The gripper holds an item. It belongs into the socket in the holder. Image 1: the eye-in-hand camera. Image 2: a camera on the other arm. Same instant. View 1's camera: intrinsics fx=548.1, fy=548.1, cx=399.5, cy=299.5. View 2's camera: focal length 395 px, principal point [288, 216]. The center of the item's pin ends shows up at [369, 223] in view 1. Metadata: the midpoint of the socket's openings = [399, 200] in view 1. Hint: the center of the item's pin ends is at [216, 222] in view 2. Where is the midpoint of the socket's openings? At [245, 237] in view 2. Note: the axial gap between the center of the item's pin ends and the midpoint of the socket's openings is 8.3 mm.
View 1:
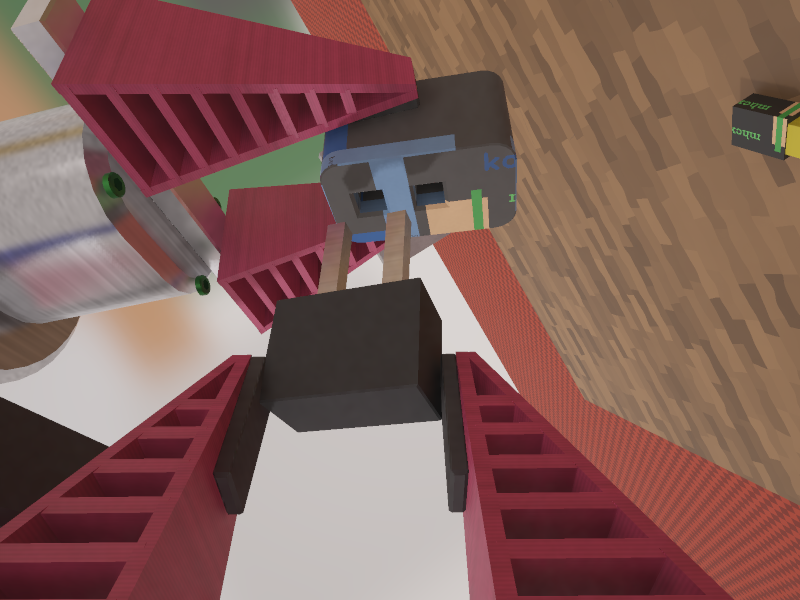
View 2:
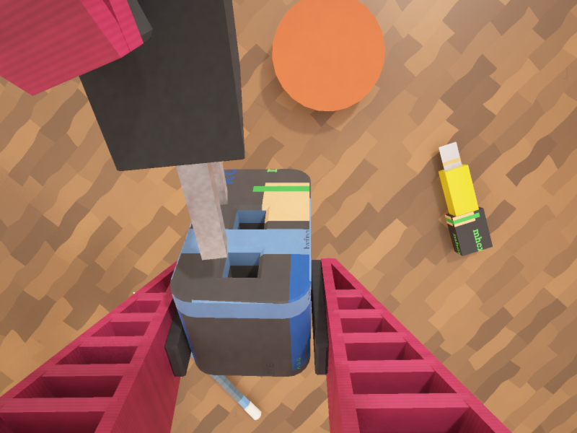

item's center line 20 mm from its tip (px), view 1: [360, 312]
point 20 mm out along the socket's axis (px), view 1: [400, 280]
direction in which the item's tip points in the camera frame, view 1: [0.04, -0.83, 0.56]
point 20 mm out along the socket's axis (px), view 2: [232, 140]
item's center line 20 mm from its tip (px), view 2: [189, 105]
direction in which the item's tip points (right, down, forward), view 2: [0.04, 0.74, 0.67]
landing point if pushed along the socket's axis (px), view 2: [223, 258]
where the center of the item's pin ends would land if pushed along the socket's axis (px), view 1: [370, 192]

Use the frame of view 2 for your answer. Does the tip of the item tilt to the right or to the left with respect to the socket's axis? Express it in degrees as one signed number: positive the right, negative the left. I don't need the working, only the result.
+1.0

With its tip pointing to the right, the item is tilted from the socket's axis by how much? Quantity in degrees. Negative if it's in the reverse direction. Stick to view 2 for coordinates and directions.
+1.0

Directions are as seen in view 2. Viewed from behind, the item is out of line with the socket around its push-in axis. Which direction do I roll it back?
Clockwise

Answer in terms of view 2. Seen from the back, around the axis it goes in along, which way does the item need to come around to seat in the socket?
Clockwise

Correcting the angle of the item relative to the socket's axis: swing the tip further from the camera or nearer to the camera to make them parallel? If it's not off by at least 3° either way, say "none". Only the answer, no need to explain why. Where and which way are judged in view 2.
none

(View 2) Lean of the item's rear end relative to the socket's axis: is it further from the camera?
no

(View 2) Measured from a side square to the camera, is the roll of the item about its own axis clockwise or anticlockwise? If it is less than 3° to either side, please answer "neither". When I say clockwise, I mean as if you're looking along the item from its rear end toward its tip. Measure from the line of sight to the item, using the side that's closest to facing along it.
clockwise

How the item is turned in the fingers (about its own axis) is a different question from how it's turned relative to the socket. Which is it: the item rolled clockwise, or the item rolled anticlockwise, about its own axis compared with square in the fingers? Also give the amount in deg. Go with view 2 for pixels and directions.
anticlockwise, 17.0°

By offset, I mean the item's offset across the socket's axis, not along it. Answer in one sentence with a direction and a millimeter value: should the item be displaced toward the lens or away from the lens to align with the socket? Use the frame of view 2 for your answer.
It should be displaced 4.3 mm away from the lens.

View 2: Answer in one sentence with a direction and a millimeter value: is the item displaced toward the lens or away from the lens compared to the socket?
It is displaced 4.3 mm toward the lens.
